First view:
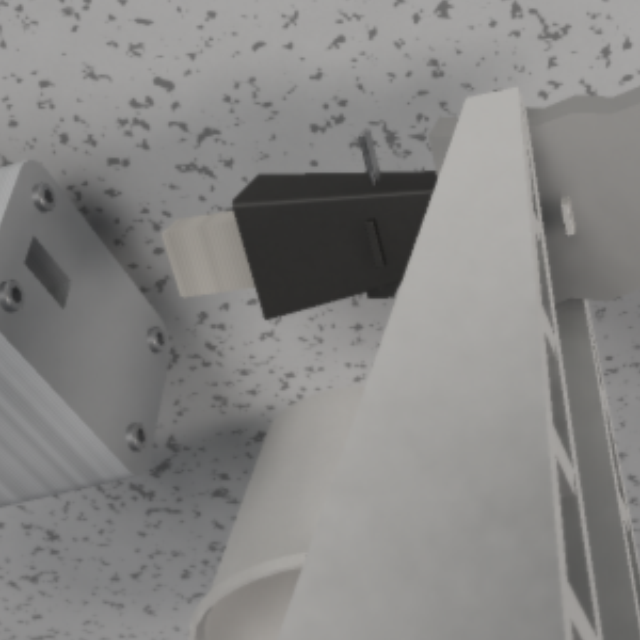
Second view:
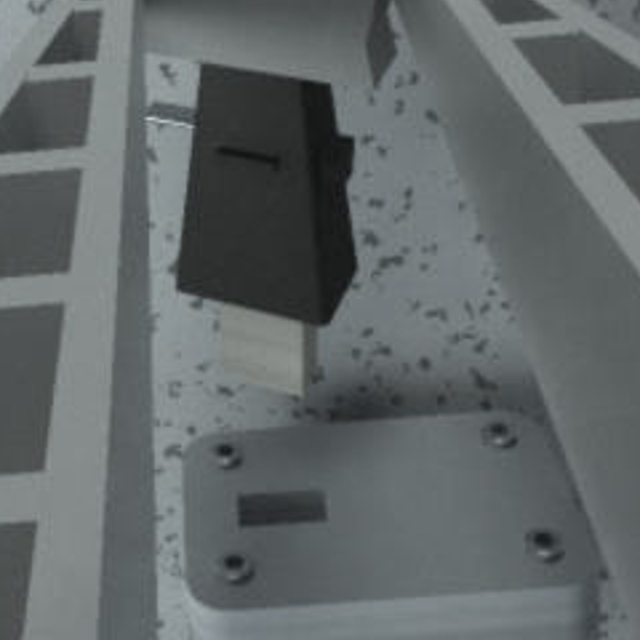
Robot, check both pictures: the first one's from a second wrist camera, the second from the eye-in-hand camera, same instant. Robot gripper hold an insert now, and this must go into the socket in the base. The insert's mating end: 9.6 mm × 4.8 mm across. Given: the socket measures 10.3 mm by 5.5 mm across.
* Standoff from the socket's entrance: 20.7 mm
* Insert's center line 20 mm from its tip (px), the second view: [266, 215]

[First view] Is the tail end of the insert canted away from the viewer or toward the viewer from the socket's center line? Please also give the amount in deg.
1.7 degrees toward
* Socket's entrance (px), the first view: [48, 272]

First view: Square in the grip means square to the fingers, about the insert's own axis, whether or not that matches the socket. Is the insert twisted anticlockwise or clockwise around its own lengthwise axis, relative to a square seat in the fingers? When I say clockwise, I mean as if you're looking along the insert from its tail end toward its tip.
Clockwise

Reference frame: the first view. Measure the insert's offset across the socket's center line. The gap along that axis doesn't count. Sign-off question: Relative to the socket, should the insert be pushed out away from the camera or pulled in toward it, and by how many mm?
Out away from the camera, 3.4 mm

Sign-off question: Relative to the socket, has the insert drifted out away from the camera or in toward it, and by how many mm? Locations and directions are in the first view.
In toward the camera, 3.4 mm

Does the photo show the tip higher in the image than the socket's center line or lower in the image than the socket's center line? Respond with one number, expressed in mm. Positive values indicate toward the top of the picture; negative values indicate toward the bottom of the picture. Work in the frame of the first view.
-2.5

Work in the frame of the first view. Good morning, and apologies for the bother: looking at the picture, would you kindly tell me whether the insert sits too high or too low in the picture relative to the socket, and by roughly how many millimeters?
Too low, by 2.5 mm
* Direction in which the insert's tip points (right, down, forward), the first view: [-0.98, 0.15, 0.17]
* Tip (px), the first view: [177, 258]
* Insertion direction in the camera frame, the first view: [-0.96, 0.24, 0.14]
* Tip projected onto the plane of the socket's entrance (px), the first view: [40, 293]
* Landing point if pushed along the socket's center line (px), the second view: [282, 533]
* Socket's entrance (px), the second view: [281, 507]
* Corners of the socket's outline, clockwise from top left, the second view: [236, 495], [322, 488], [328, 520], [239, 527]
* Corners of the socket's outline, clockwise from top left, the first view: [33, 234], [71, 281], [63, 309], [24, 263]
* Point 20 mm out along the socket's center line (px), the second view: [269, 355]

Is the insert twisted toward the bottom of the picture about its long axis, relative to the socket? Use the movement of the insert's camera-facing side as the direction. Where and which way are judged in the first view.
No

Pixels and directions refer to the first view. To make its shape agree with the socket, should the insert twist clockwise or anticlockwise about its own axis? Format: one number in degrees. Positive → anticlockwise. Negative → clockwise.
25.1
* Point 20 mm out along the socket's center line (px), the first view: [178, 239]
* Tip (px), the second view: [268, 373]

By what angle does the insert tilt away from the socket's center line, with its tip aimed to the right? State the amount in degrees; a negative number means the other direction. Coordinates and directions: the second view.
-3.2

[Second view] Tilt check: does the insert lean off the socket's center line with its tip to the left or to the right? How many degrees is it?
3.2 degrees left
